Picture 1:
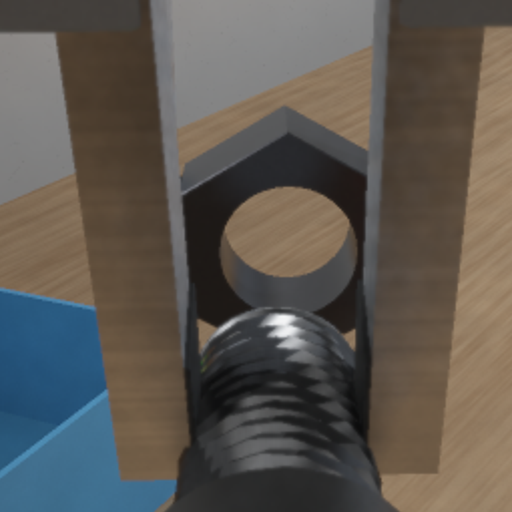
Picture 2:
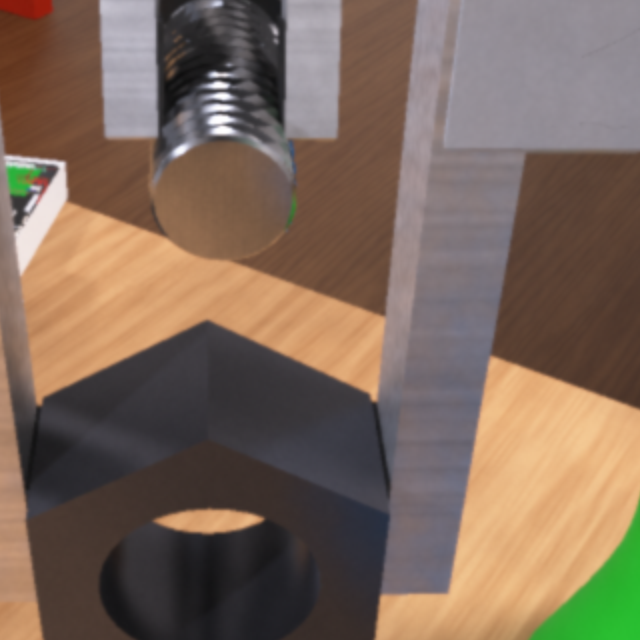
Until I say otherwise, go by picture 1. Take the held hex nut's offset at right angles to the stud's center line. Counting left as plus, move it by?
2.5 mm
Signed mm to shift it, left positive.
2.5 mm
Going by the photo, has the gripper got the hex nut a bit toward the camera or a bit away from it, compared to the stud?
A bit away from the camera, 0.8 mm.
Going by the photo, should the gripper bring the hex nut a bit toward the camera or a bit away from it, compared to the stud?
A bit toward the camera, 0.8 mm.
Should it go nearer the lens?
Yes
